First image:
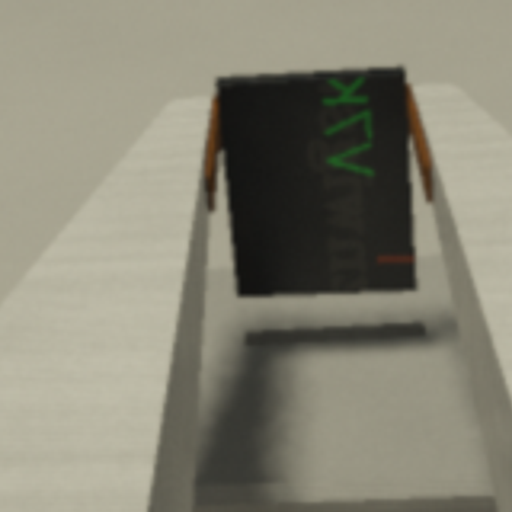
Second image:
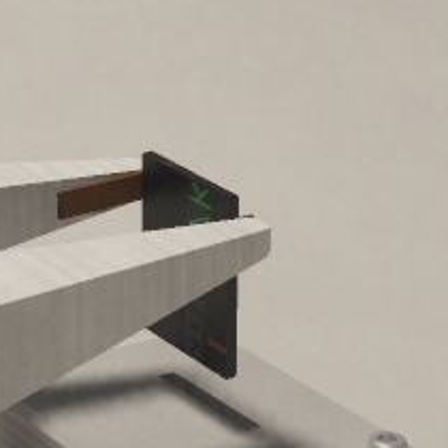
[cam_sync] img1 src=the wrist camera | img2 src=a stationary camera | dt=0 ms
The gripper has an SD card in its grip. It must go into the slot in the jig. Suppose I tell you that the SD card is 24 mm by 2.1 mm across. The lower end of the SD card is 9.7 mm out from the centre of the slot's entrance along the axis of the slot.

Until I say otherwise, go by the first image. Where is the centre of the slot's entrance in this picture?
(334, 333)

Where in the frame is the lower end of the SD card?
(325, 290)

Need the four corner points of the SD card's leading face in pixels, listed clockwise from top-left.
(237, 289), (415, 282), (417, 292), (236, 299)

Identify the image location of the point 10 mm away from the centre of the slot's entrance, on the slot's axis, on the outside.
(327, 270)

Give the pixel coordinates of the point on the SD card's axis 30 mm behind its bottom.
(310, 88)

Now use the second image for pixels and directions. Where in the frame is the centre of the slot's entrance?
(208, 400)

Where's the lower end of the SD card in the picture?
(187, 351)

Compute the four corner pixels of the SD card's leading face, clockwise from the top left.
(142, 327), (152, 324), (236, 377), (225, 380)

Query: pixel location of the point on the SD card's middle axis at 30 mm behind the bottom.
(189, 184)

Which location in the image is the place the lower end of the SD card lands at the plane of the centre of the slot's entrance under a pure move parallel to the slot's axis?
(186, 404)

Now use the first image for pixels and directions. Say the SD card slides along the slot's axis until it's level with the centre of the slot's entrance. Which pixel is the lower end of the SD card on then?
(332, 353)

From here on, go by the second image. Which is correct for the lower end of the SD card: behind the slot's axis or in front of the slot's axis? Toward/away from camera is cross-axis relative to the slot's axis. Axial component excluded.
In front

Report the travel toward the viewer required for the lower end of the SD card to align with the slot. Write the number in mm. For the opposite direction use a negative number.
-2.2

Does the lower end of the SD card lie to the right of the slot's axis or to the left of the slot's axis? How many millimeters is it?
Left, 3.8 mm

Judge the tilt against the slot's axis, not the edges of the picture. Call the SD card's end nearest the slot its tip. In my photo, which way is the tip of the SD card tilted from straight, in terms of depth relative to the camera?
Away from the camera

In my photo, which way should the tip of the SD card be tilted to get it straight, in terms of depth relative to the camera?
Toward the camera
